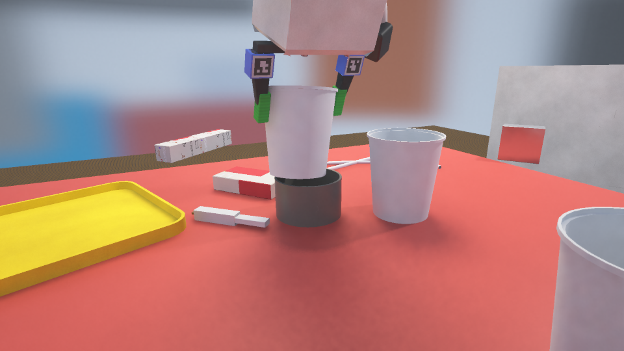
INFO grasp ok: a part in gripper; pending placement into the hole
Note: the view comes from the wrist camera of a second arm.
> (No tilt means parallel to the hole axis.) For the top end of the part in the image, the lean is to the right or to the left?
right

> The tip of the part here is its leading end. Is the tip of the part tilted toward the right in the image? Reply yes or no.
no

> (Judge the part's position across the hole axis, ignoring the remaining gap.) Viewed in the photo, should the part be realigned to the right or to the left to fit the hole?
Right

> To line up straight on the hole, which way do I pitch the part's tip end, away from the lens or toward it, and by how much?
Away from the lens, 7°

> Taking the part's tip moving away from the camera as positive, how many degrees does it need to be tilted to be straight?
7°

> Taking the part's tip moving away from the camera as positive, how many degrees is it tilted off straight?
-7°
